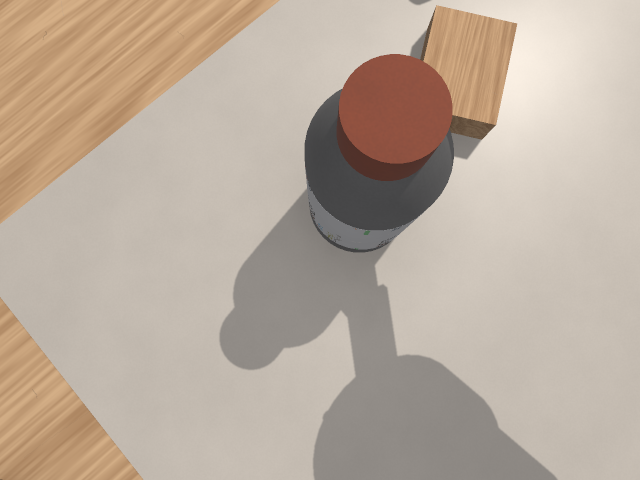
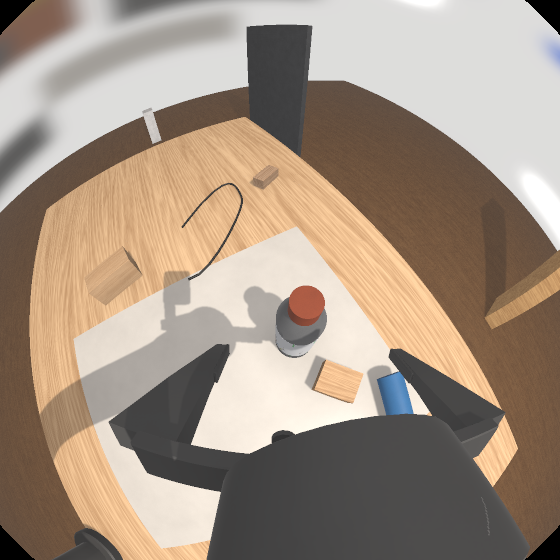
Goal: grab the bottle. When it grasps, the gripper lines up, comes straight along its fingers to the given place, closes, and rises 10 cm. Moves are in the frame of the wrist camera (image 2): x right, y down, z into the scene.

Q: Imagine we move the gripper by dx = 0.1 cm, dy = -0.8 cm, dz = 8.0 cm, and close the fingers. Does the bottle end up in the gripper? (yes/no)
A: yes

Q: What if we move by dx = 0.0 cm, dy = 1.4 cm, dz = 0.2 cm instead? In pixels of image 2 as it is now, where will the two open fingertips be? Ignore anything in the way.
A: (231, 371) and (385, 374)

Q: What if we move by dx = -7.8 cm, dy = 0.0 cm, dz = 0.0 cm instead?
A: (114, 337) and (249, 358)

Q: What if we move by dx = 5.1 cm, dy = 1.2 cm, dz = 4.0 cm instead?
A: (315, 348) and (420, 345)

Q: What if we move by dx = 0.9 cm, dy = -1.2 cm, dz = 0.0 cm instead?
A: (246, 326) and (404, 330)

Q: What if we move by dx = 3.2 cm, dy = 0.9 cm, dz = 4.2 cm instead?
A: (287, 344) and (400, 344)

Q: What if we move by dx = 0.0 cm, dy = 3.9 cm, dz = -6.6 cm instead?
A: (202, 499) and (436, 483)

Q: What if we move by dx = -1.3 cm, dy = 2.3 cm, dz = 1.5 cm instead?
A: (215, 376) and (356, 382)

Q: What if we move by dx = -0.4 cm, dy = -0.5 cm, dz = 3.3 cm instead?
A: (233, 327) and (363, 332)
